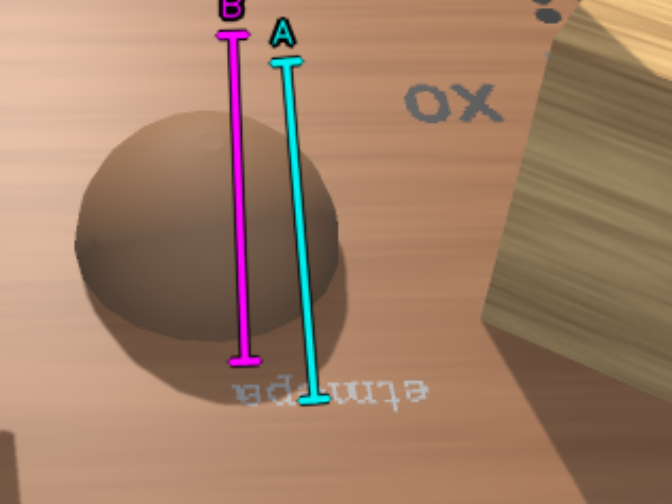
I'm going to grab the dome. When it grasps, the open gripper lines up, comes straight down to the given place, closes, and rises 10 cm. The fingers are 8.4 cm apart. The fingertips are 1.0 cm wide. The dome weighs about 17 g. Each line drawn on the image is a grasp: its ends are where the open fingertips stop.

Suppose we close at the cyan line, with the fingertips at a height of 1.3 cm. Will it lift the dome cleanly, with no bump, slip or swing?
No.
